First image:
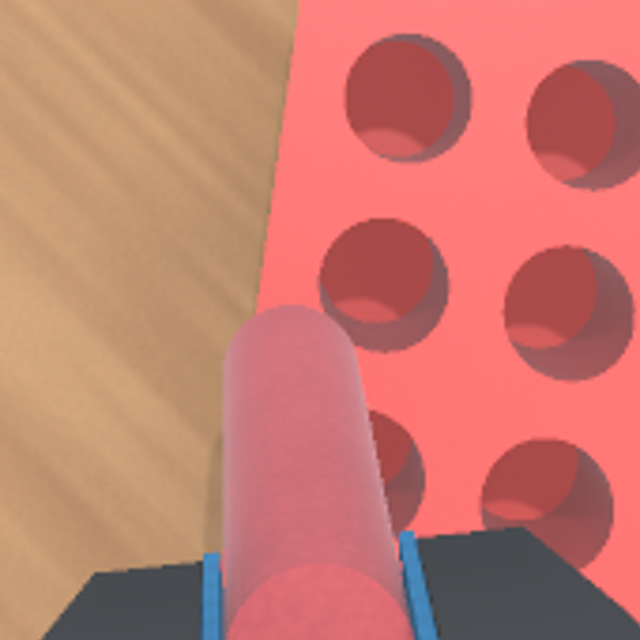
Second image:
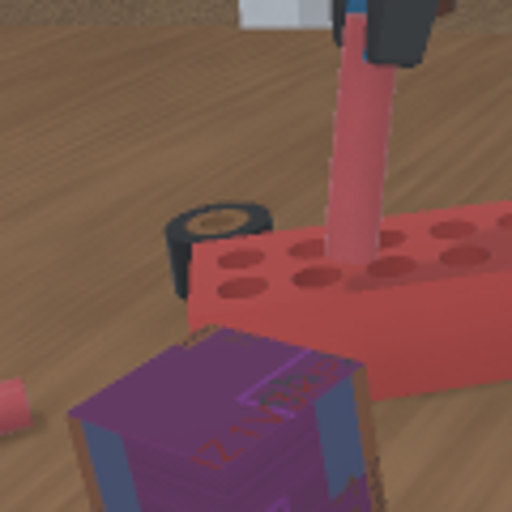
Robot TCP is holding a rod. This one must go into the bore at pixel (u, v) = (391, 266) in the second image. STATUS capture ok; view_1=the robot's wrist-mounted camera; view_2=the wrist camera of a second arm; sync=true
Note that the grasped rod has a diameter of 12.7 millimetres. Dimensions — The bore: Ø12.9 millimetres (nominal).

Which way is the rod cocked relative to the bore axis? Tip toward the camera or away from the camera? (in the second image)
toward
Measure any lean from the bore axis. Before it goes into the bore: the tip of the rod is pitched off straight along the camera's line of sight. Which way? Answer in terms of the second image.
Toward the lens
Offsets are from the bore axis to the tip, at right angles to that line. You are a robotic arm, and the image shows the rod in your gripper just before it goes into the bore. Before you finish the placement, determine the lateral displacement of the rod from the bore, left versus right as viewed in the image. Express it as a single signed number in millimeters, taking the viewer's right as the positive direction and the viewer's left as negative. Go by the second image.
-9.3 mm
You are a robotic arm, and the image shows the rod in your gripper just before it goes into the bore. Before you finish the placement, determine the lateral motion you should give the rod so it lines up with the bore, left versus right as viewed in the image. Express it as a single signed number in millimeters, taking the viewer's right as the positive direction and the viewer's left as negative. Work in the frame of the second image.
+9.3 mm
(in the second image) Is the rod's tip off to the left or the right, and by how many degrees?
The left, 11°
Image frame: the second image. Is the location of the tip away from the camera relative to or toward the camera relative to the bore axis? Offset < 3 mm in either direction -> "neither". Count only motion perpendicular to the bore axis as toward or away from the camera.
toward
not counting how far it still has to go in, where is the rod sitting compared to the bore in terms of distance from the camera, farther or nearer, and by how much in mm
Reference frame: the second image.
nearer, 8.6 mm
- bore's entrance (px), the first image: (358, 478)
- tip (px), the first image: (290, 371)
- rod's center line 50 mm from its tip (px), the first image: (316, 620)
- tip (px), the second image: (350, 255)
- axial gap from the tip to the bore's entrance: 7.7 mm
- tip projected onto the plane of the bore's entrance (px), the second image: (354, 285)
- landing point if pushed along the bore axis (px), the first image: (291, 360)
